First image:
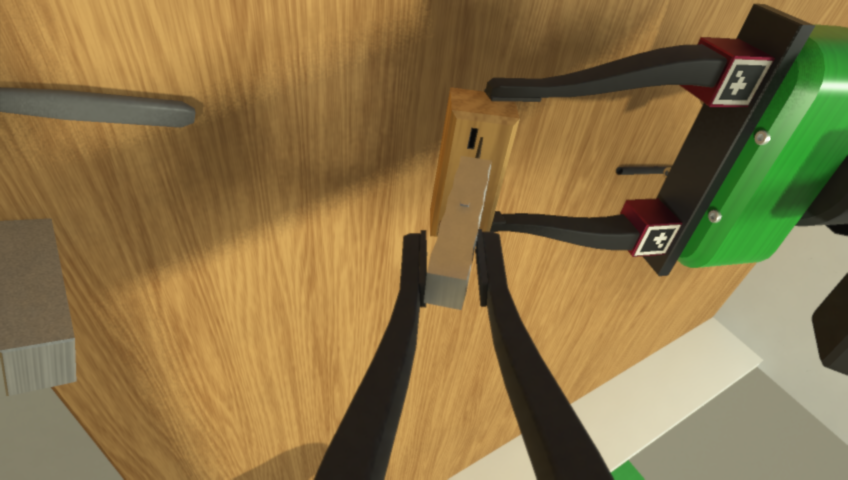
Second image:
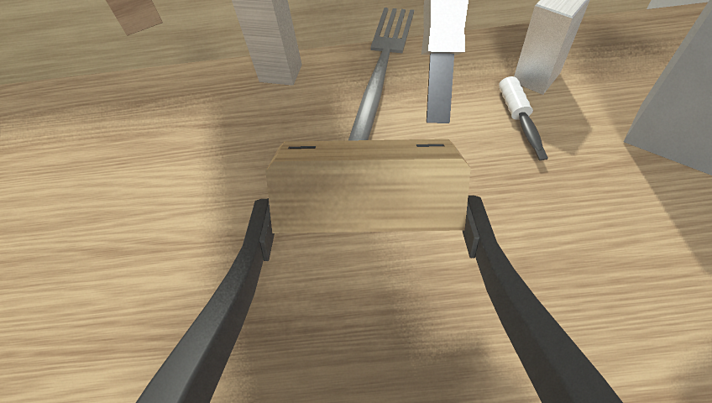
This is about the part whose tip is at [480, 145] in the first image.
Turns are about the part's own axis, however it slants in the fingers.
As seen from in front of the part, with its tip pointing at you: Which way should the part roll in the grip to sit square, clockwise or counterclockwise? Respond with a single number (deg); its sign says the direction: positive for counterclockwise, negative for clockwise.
-7
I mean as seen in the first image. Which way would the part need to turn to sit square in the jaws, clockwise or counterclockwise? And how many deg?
counterclockwise, 7 degrees
